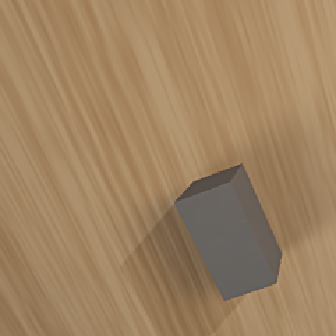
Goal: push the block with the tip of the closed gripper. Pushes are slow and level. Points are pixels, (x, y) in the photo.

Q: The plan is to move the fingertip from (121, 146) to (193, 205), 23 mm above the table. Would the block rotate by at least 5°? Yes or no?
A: No
